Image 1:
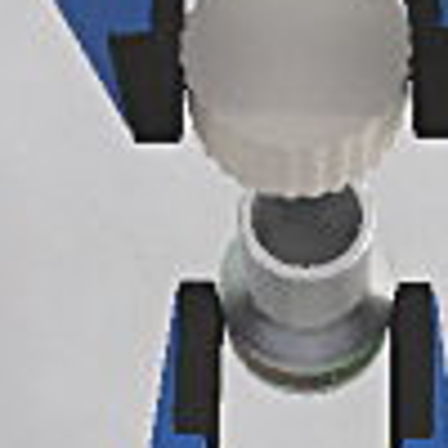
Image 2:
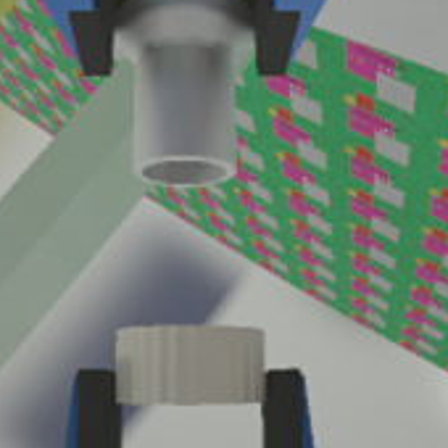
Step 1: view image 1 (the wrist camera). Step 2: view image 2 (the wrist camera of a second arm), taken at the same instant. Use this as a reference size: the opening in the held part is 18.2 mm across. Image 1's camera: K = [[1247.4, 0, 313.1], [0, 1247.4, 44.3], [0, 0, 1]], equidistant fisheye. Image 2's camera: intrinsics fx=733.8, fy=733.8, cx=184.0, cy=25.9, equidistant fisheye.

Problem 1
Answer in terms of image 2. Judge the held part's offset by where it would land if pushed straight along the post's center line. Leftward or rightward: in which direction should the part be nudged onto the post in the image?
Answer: Leftward

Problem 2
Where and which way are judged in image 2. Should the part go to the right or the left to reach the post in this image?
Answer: The left

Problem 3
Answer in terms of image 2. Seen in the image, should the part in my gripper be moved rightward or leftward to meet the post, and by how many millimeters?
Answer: Leftward, 0.9 mm

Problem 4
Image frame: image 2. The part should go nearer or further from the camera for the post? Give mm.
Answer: Nearer, 2.6 mm.

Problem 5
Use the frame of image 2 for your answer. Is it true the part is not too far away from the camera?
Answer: No
